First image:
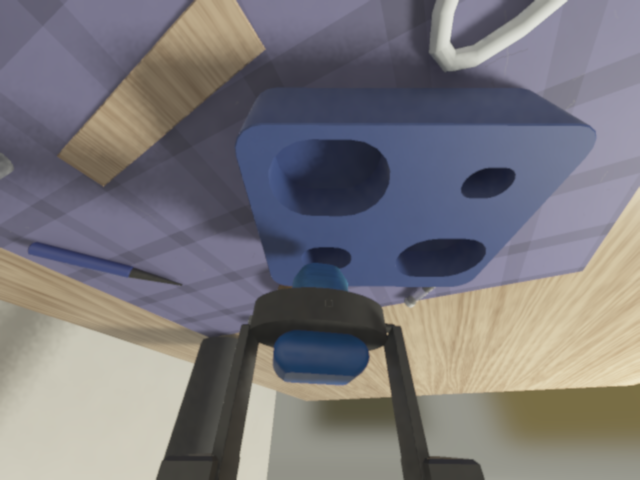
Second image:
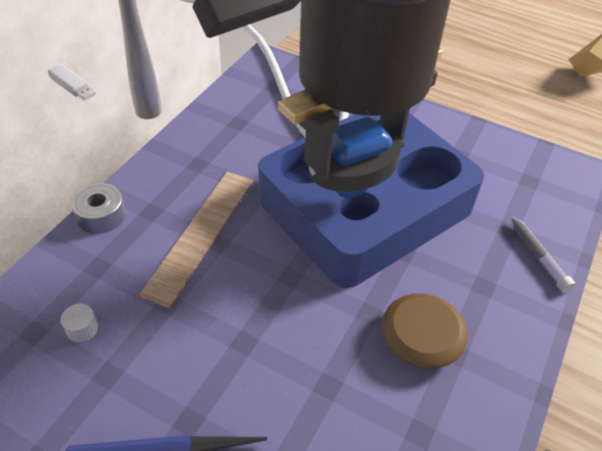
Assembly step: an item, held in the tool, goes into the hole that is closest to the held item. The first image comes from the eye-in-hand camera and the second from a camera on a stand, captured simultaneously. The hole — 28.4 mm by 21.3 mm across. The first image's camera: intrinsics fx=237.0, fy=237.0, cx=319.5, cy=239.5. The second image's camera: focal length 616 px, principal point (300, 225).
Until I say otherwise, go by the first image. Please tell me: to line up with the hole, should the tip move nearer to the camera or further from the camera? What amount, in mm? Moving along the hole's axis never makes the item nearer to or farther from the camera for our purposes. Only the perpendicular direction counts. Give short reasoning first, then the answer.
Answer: The first image: tip at (320, 272), hole at (326, 259)
The second image: tip at (351, 188), hole at (359, 205)
Let g be the gap along the axis, d the offset away from the first image's camera, and s the offset to the right in the first image
s ≈ -3.2 mm
In the first image it looks 6.6 mm out along the axis: 0.81 g + 0.59 d + 0.01 s = 6.6
In the second image it looks 10.1 mm out along the axis: 0.69 g - 0.5 d + 0.53 s = 10.1
Solving: g = 12.7 mm, d = -6.1 mm
Answer: further, 6.1 mm
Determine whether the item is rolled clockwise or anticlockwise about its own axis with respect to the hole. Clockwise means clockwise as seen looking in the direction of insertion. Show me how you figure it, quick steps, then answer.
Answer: Across its tip, its midline runs from (301, 269) to (339, 274)
Matched to the hole, that would run from (301, 271) to (340, 272)
So it's rolled about 10° clockwise
Answer: clockwise
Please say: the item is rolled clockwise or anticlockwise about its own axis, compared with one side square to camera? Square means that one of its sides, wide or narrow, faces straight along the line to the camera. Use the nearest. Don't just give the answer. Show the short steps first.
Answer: Across its tip, its midline runs from (301, 269) to (339, 274)
Square to the camera, that would run from (301, 271) to (340, 272)
So it's rolled about 9° clockwise
Answer: clockwise
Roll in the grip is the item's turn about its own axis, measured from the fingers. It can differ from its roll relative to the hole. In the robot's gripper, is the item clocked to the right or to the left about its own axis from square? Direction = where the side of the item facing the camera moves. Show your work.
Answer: Across its tip, its midline runs from (301, 269) to (339, 274)
Square in the fingers, that would run from (301, 271) to (340, 272)
So it's rolled about 10° to the right
Answer: right
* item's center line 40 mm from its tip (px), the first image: (318, 356)
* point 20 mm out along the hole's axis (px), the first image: (326, 290)
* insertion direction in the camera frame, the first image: [0.01, -0.75, 0.66]
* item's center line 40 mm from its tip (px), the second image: (357, 141)
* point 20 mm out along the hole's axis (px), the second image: (362, 184)
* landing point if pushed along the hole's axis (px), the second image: (349, 202)
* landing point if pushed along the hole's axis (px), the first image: (320, 252)
